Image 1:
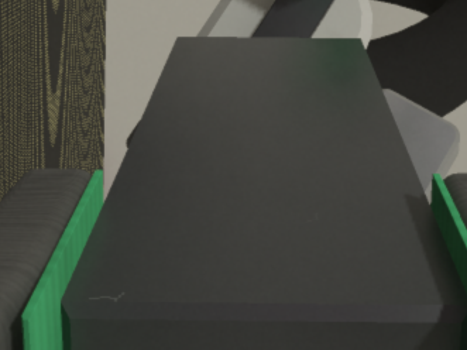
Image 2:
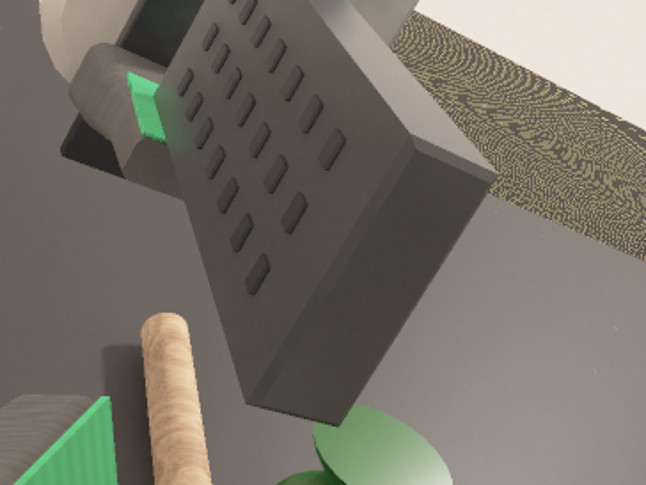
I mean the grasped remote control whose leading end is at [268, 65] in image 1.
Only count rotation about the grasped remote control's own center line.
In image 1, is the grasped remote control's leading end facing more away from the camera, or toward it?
away

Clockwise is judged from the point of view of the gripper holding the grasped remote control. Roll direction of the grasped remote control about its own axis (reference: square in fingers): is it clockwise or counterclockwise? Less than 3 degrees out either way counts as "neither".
neither

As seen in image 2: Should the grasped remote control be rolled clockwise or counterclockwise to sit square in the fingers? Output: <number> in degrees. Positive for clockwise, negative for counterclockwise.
0
